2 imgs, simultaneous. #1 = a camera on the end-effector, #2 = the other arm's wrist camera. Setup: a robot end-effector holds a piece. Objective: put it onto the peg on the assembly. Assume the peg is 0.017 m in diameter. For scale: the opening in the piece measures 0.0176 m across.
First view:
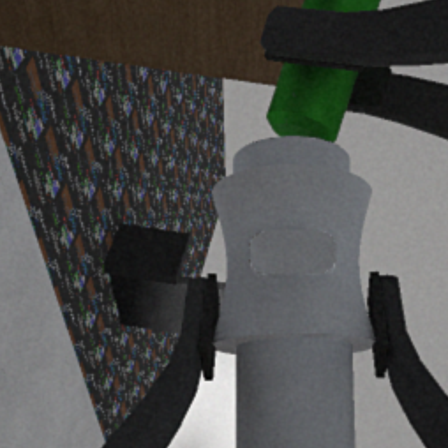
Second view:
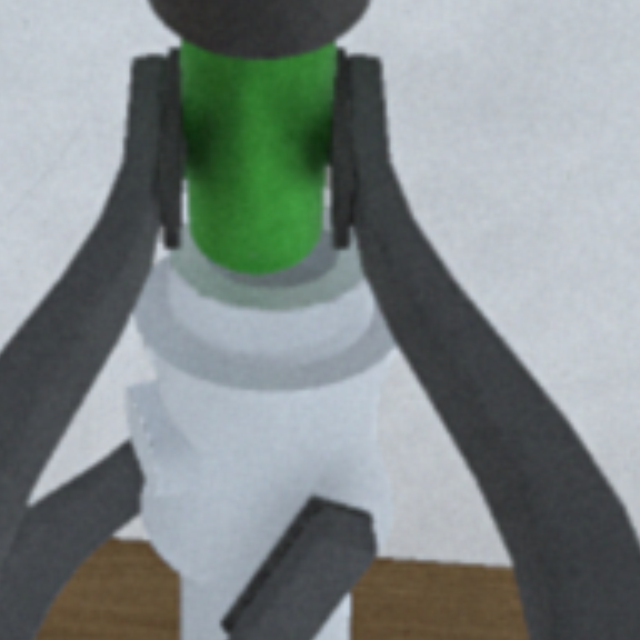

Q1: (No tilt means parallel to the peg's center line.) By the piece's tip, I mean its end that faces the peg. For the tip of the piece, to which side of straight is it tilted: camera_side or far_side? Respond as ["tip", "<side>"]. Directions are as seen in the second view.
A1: ["tip", "far_side"]
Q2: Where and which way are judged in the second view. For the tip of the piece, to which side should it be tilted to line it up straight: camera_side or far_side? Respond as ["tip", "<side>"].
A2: ["tip", "camera_side"]
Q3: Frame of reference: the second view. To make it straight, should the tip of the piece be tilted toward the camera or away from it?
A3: The tip should be tilted 19.3° toward the camera.
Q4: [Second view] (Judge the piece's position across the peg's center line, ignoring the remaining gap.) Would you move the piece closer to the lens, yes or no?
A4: Yes
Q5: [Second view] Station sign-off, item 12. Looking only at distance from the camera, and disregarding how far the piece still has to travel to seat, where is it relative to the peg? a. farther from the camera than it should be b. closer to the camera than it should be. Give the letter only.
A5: a
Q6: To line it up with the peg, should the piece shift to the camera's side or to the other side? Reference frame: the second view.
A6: the camera's side
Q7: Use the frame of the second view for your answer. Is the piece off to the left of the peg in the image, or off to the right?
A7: It's off to the right.
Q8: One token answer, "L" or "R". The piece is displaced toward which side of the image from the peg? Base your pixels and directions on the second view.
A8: R
